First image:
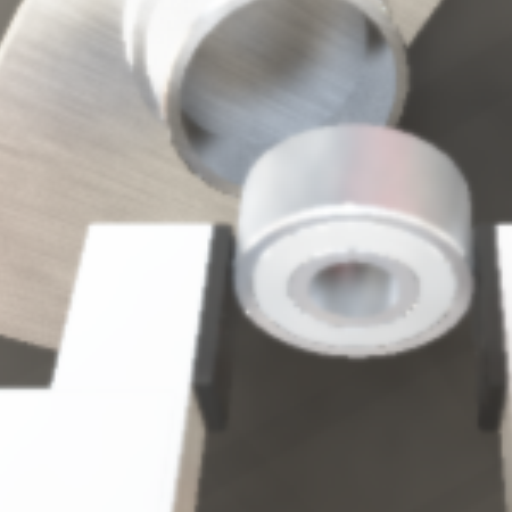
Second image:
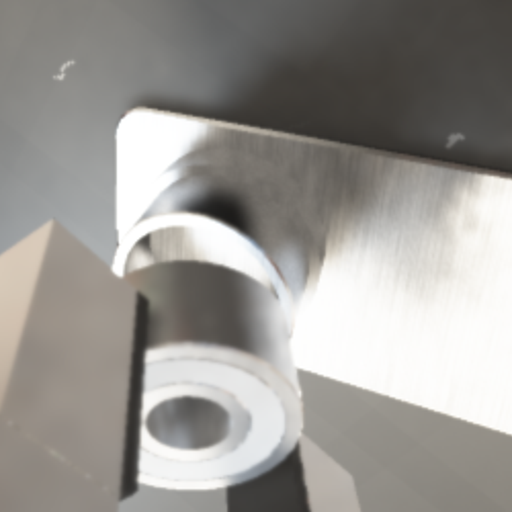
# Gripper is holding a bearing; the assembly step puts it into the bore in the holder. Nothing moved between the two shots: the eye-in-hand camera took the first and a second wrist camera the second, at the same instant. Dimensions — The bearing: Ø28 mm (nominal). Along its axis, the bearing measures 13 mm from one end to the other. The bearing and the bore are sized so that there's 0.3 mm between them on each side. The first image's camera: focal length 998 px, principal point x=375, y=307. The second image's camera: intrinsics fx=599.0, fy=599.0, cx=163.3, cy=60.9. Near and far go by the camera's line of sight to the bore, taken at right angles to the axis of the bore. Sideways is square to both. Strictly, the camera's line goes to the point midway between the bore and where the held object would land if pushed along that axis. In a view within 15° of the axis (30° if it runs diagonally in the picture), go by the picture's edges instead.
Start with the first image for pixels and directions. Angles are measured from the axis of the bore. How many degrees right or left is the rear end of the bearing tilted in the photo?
21° left.

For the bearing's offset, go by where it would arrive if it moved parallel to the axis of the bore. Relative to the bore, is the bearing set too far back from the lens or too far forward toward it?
Too far back from the lens, 8.4 mm.

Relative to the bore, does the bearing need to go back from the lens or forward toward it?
Forward toward the lens, 8.4 mm.

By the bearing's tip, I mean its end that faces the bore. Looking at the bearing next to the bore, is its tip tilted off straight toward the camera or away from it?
Its tip is tilted off toward the camera.

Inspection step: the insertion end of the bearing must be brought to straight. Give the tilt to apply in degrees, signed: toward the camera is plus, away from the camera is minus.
-5°

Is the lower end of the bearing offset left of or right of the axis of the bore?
Right

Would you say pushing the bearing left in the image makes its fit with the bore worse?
No
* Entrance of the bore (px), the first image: x=290, y=97
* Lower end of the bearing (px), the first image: x=356, y=208
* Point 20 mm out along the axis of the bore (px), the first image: x=334, y=182
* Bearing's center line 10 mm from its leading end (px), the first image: x=354, y=272
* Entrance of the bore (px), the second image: x=197, y=299
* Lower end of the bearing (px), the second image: x=187, y=334
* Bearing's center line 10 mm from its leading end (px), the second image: x=188, y=402
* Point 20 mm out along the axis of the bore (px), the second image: x=151, y=391
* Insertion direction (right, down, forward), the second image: [0.38, -0.30, 0.88]
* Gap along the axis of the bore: 15.7 mm
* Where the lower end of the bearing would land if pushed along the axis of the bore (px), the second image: x=220, y=267
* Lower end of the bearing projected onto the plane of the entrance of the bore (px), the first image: x=322, y=142

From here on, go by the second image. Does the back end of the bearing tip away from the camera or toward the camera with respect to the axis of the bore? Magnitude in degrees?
0 deg
